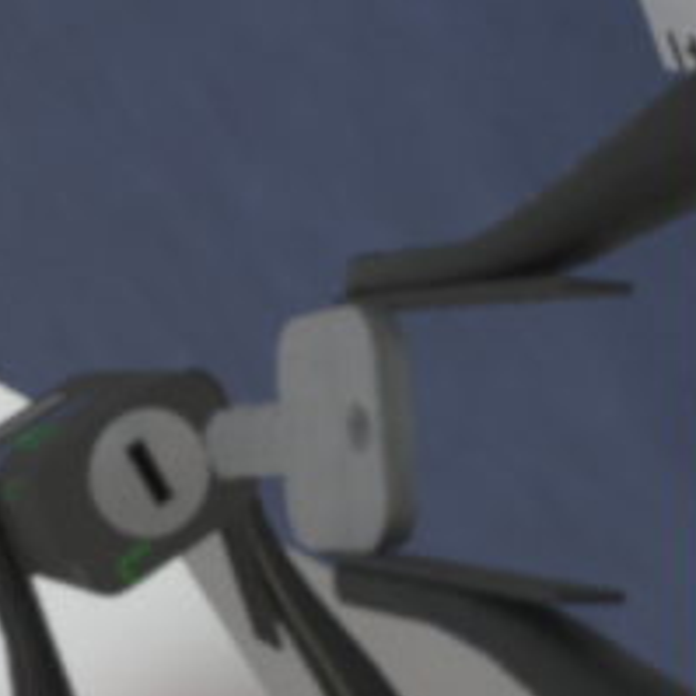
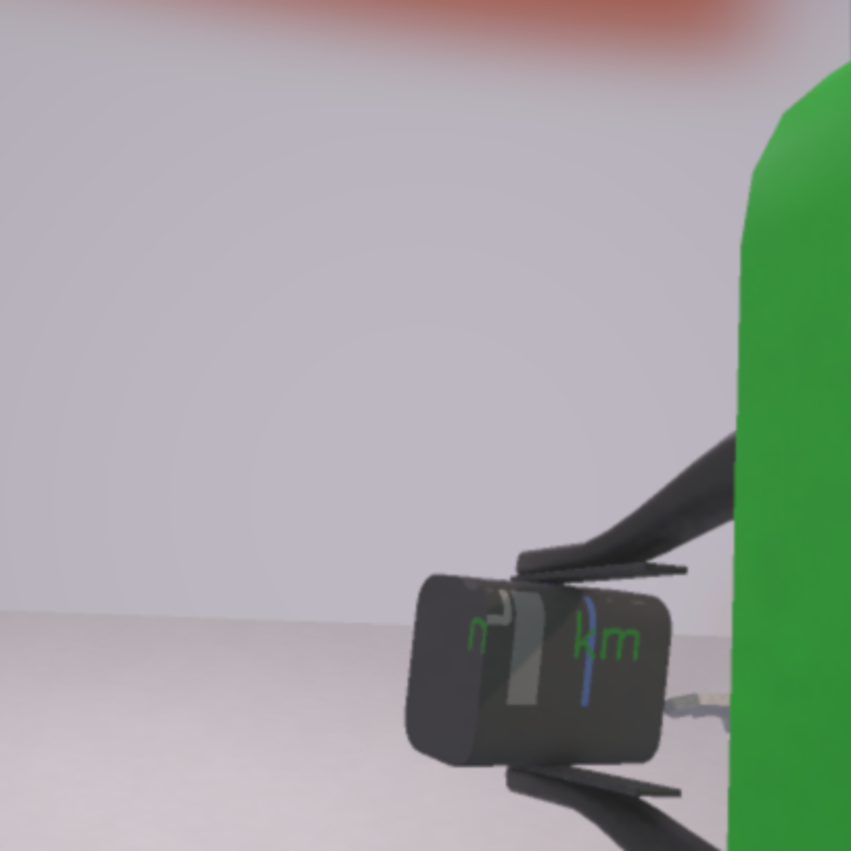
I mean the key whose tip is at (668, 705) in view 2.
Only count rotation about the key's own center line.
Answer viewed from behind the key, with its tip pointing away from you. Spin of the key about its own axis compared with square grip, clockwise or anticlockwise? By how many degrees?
5.5° anticlockwise
